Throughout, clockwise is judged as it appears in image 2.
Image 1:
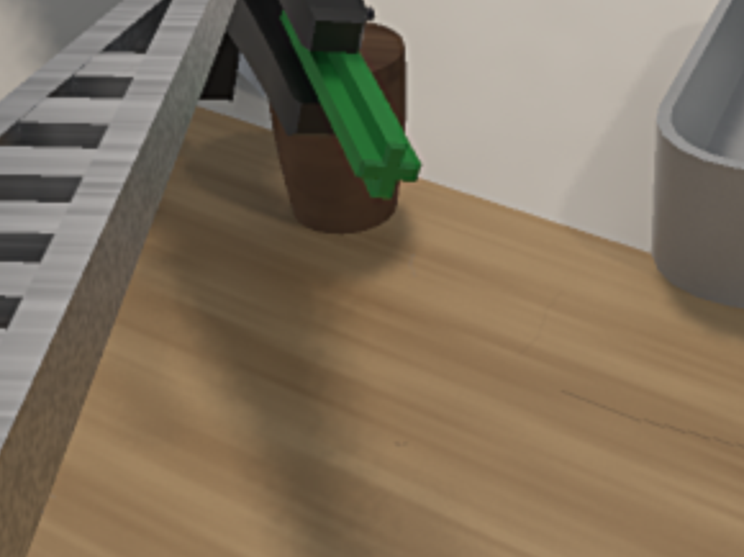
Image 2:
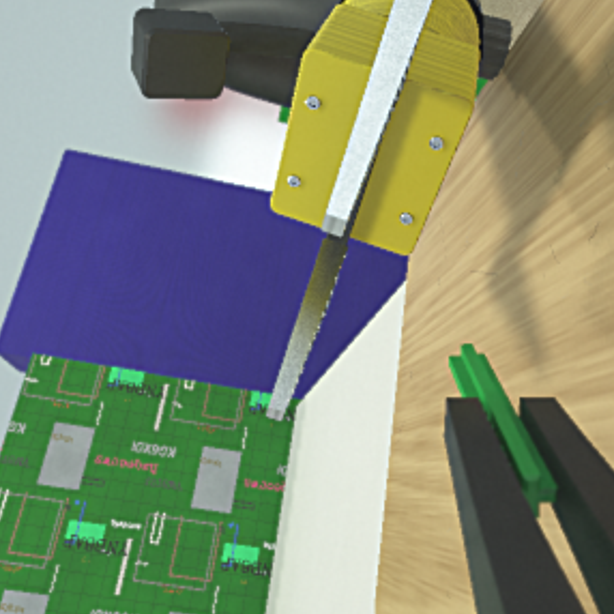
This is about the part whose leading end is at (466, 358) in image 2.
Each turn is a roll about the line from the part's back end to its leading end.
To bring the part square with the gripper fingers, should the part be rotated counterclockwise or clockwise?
Clockwise
